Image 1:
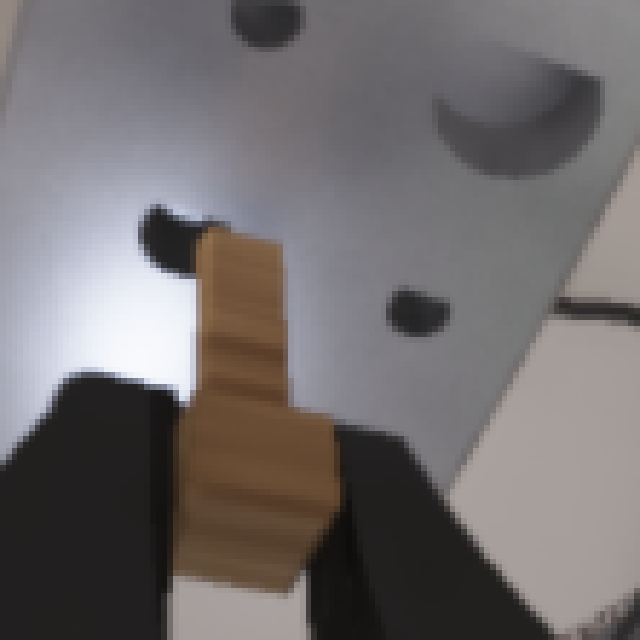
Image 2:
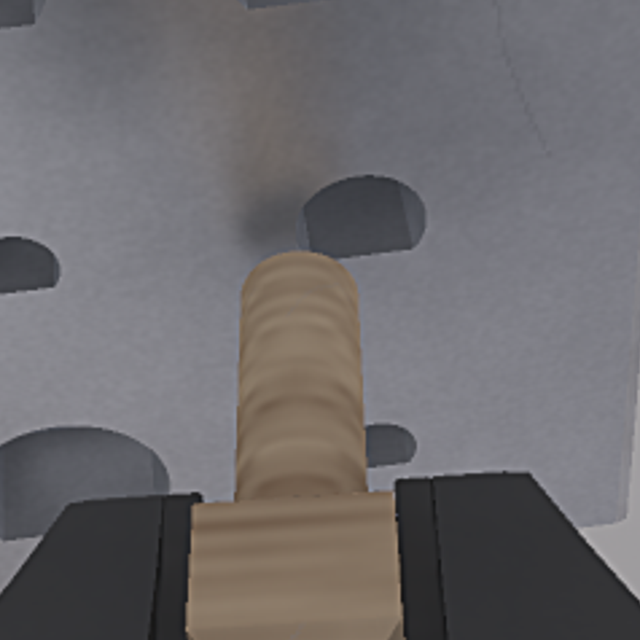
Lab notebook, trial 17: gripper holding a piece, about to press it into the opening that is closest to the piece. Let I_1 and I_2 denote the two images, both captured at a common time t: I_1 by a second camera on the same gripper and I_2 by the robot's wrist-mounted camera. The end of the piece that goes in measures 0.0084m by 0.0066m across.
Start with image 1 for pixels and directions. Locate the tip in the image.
(240, 253)
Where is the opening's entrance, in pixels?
(185, 238)
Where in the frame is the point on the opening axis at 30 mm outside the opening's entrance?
(151, 433)
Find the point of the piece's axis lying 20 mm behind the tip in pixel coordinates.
(241, 402)
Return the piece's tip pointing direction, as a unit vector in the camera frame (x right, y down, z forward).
[-0.02, -0.63, 0.78]
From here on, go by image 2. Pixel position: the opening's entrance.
(361, 225)
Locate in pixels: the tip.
(299, 297)
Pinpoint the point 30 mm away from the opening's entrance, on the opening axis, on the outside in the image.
(429, 559)
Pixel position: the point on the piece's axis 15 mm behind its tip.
(300, 444)
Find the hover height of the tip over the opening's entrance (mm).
3.8
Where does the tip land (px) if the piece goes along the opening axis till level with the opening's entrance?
(293, 260)
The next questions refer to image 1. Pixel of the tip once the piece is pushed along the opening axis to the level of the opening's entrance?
(242, 232)
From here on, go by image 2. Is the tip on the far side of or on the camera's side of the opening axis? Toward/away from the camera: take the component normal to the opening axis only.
far side
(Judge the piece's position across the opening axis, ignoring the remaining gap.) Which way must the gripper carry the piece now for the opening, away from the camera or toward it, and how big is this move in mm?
Toward the camera, 2.2 mm.
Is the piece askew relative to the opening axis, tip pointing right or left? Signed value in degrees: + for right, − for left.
5
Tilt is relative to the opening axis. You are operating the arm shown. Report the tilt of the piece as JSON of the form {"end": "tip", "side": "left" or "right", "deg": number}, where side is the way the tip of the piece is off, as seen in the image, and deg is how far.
{"end": "tip", "side": "right", "deg": 5}
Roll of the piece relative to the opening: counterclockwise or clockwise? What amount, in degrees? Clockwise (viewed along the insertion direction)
0°
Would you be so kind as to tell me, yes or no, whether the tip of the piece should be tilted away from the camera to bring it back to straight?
No
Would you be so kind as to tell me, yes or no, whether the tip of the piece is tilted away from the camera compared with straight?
Yes
